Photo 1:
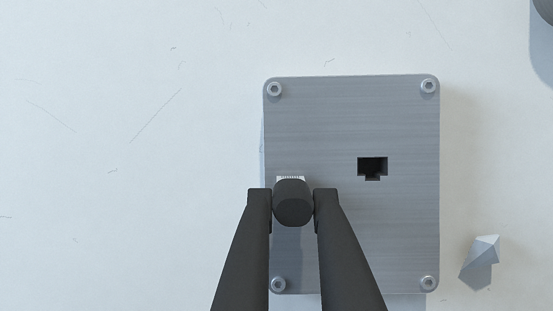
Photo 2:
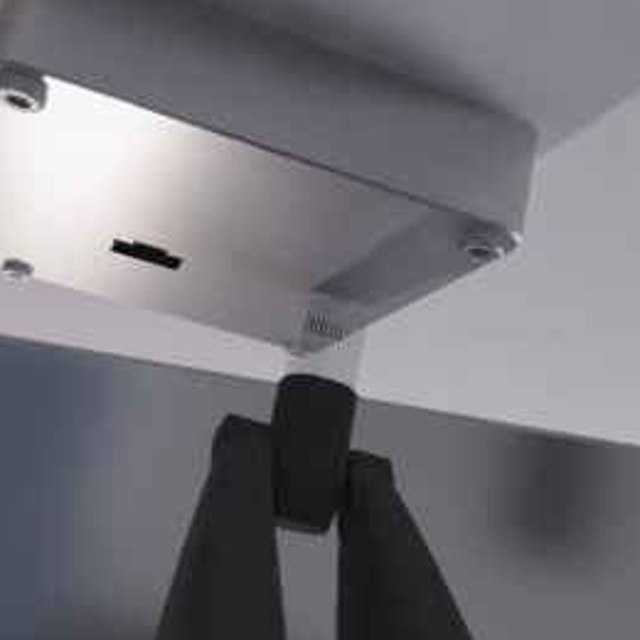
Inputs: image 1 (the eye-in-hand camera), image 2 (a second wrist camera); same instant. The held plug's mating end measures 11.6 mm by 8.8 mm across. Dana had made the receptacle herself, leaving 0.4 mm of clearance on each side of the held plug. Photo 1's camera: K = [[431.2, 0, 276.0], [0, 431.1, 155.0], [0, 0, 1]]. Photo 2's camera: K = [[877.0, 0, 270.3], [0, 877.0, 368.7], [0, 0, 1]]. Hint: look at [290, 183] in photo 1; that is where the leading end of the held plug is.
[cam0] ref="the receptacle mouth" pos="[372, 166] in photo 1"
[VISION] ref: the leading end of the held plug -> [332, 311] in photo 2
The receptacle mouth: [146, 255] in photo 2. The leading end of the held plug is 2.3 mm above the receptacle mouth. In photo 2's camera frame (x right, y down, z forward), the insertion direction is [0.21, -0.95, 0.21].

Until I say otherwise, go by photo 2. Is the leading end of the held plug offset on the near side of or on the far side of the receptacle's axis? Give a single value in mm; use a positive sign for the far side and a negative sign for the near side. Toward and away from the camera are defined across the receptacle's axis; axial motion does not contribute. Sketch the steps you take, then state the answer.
Photo 2: tip at [332, 311], receptacle at [146, 255]
Photo 1: tip at [290, 183], receptacle at [372, 166]
Let g be the gap along the axis, d the offset away from photo 2's camera, and s the offset to the right in photo 2
s ≈ 36.0 mm
In photo 2 it looks 1.0 mm out along the axis: 0.95 g + 0.3 d - 0.03 s = 1.0
In photo 1 it looks 20.4 mm across the axis (down is positive): -0.82 d + 0.57 s = 20.4
Solving: g = 2.1 mm, d = 0.1 mm
Answer: 0.1
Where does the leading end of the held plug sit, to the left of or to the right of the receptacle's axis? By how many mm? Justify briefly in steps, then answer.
Tip at [332, 311], receptacle at [146, 255]
Gap along the axis ≈ 2.3 mm
Pushed straight in, it lands at [335, 300]
Its miss has a component of 194.1 px right
Scale that way ≈ 5.39 px/mm
Offset = 194.1 / 5.39 = 36.0 mm
Answer: 36.0 mm right
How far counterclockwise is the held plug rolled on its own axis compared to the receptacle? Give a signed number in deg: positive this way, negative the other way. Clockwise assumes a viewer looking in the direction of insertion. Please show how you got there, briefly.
Across its tip, its midline runs from [304, 302] to [360, 321]
Matched to the receptacle, that would run from [304, 302] to [361, 320]
So it's rolled about 1° clockwise
Answer: -1
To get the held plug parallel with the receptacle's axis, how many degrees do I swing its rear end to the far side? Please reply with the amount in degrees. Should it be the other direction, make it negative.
7
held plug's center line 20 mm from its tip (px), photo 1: [291, 196]
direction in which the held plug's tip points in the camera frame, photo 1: [0.00, -0.18, 0.98]
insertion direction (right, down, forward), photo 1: [0.02, -0.06, 1.00]
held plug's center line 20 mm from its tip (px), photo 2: [313, 412]
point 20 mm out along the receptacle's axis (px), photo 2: [119, 358]
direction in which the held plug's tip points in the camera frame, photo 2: [0.19, -0.92, 0.33]
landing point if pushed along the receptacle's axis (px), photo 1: [289, 182]
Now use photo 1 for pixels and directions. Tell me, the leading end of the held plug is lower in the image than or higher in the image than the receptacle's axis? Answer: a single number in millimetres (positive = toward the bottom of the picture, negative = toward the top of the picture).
7.2
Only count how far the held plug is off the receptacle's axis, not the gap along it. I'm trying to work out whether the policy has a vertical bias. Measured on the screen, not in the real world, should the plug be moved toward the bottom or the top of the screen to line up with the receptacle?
Top
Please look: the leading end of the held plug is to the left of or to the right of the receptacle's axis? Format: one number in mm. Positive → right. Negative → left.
-35.3
